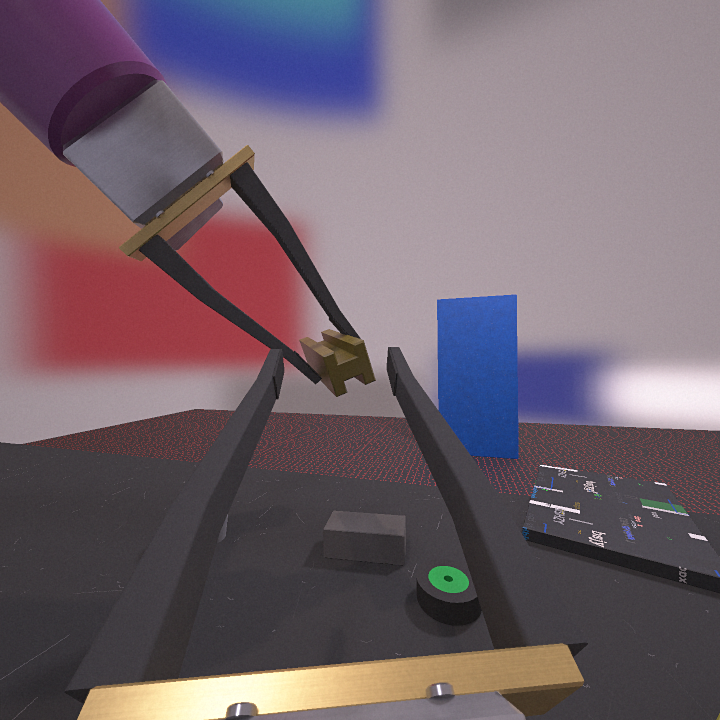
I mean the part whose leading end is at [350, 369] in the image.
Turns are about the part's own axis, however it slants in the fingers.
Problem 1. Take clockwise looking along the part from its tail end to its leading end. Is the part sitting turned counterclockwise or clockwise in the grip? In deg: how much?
counterclockwise, 23.5 degrees
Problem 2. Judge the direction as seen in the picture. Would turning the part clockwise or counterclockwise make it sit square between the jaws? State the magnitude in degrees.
counterclockwise, 23.5 degrees
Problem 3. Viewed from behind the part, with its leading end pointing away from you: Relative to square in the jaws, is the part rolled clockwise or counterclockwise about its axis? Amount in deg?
counterclockwise, 23.5 degrees
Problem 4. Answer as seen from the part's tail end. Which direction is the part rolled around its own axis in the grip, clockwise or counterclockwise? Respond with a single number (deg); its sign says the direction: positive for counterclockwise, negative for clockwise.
23.5
